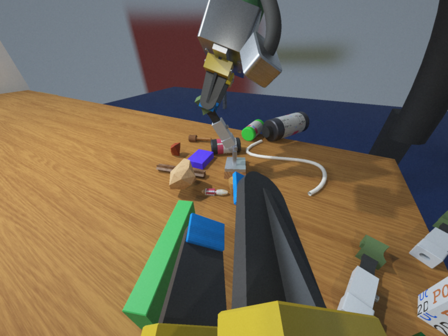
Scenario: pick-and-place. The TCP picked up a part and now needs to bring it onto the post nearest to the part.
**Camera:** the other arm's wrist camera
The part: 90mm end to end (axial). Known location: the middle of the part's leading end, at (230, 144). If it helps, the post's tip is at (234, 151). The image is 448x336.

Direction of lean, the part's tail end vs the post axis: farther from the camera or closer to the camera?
closer

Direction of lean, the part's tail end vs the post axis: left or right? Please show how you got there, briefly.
Leading end at (230, 144)
50 mm back along its center line: (215, 120)
If it were straight, that would be at (231, 113)
The difference has a component of 14.8 px left
At about 0.64 px/mm, that's 14.8 / 0.64 = 23.1 mm
Its tail end leans asin(23.1 / 50) = 28° that way, so its leading end points right
=> left

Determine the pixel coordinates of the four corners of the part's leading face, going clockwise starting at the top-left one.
(226, 143), (235, 139), (235, 144), (225, 148)

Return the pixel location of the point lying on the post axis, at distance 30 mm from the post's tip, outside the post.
(235, 134)

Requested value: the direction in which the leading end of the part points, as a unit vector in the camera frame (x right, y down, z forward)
[0.48, 0.66, 0.58]

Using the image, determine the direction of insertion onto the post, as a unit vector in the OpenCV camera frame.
[0.01, 0.90, 0.44]

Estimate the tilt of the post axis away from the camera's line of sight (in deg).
69

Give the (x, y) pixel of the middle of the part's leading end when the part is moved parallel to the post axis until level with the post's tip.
(230, 151)
